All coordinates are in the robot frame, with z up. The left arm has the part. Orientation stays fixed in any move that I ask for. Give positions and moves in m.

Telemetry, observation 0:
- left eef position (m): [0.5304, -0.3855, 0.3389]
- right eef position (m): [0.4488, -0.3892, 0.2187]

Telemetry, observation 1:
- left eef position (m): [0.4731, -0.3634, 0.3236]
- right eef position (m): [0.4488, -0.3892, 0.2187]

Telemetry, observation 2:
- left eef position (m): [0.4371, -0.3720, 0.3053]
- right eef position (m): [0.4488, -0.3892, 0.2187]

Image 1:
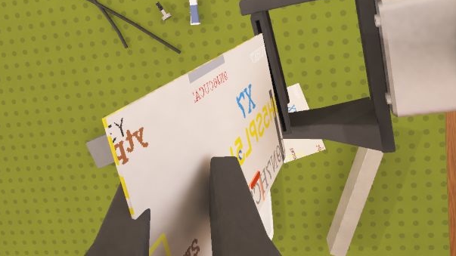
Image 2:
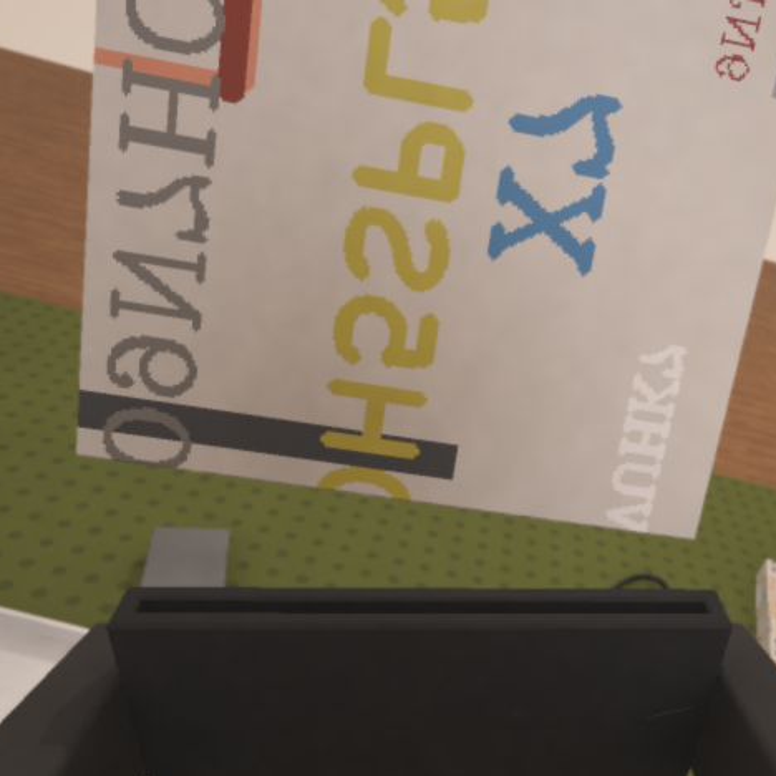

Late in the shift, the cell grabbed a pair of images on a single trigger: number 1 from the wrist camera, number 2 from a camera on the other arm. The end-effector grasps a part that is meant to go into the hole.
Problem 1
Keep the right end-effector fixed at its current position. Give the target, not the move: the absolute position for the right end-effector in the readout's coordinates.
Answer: [0.4488, -0.3892, 0.2187]
